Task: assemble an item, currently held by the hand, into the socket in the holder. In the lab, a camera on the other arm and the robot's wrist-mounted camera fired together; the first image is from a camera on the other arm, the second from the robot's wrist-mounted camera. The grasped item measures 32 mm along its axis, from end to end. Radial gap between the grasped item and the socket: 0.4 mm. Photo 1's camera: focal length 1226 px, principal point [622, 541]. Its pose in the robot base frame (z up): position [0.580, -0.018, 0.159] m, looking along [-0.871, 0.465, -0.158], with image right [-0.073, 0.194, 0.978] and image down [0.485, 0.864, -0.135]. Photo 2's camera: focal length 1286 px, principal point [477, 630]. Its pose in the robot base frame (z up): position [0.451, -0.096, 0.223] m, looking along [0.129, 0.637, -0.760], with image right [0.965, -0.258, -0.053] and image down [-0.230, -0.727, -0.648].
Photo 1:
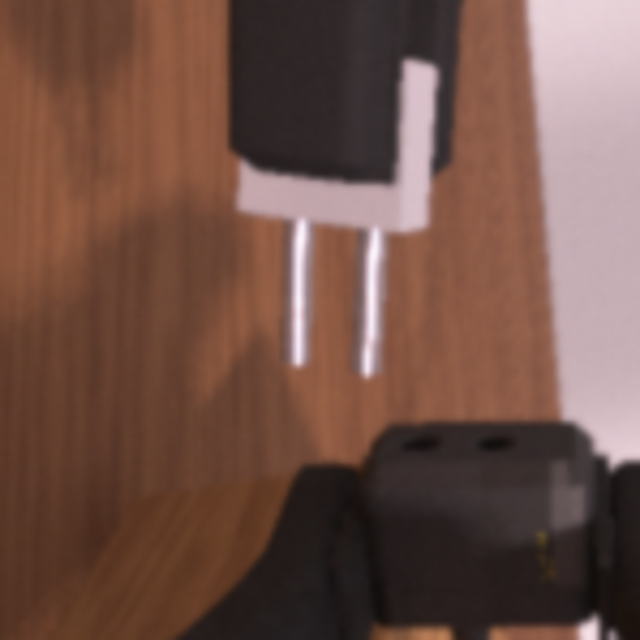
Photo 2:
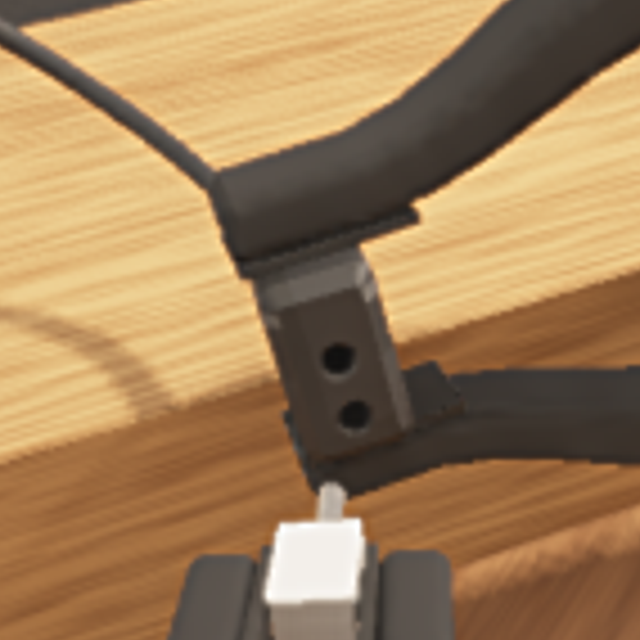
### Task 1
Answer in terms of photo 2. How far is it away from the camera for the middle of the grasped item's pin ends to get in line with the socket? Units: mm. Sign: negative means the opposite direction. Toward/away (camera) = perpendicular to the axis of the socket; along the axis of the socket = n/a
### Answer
-14
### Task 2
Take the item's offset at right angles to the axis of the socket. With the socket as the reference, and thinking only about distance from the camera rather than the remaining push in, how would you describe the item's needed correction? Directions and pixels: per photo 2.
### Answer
Closer to the camera
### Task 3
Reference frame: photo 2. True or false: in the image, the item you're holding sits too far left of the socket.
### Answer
True
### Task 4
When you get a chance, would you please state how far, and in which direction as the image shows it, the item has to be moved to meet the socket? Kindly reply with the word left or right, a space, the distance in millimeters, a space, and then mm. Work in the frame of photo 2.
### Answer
right 7 mm
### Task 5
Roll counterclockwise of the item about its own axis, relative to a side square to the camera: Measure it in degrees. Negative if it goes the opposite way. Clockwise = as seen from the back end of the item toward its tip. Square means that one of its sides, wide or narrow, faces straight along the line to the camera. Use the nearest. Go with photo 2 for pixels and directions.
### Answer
11
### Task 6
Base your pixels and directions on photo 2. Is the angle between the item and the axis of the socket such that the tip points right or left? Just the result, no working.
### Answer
right
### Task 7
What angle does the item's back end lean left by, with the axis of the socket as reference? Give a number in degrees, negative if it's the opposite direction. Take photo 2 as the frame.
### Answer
10
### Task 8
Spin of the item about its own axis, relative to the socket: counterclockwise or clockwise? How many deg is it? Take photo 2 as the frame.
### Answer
clockwise, 10°
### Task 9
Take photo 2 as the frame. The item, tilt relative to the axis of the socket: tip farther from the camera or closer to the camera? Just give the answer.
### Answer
farther
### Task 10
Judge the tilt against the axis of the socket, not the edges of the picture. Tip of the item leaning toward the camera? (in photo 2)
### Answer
No
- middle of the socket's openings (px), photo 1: [457, 441]
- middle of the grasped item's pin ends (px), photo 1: [329, 366]
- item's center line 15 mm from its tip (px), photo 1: [334, 225]
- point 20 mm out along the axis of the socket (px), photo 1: [443, 256]
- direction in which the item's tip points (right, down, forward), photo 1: [-0.11, 0.94, 0.31]
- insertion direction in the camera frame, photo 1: [0.00, 0.87, 0.49]
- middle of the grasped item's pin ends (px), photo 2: [334, 523]
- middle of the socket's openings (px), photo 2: [347, 390]
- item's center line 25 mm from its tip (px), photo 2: [322, 631]
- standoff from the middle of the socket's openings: 6 mm
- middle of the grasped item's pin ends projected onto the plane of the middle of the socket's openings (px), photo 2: [327, 498]
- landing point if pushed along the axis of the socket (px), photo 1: [336, 418]
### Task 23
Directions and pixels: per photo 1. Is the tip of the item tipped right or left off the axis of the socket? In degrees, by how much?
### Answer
left, 9°
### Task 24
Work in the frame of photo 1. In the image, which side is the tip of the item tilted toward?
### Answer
Left
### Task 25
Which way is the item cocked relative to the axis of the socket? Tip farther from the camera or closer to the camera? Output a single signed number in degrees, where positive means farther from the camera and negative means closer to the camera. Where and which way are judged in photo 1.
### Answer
-9
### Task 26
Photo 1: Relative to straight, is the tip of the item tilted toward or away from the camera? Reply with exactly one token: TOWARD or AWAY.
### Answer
TOWARD
